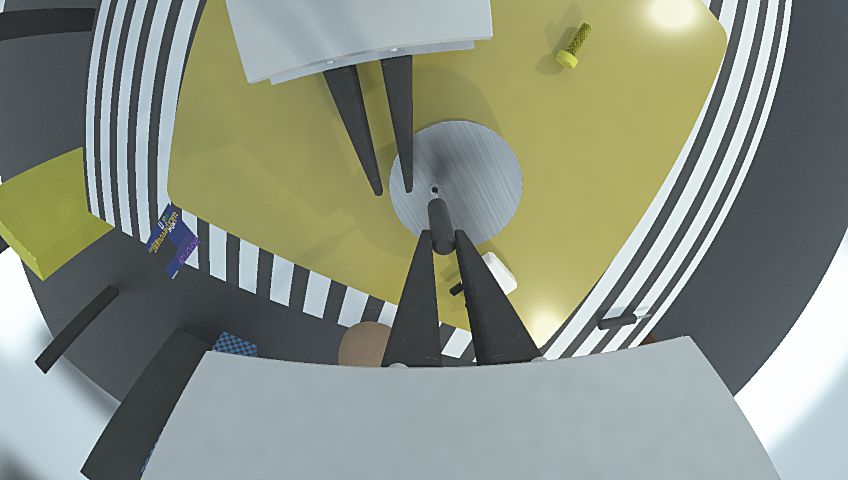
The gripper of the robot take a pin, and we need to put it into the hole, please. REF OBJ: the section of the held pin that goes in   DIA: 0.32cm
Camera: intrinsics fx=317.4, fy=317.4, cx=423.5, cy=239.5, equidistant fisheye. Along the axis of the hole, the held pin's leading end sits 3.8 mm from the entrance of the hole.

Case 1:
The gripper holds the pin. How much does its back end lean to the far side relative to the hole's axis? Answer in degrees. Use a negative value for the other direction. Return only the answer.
1
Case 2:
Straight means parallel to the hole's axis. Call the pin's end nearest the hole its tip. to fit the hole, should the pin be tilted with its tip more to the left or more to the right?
right
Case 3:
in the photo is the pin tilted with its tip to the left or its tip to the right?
left
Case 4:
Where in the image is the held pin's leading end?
[434, 192]
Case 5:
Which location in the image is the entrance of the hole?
[434, 190]
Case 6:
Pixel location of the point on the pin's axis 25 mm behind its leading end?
[436, 206]
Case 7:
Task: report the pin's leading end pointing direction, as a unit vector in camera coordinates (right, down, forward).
[-0.04, -0.47, 0.88]
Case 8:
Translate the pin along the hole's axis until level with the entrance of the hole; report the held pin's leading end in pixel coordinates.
[434, 190]
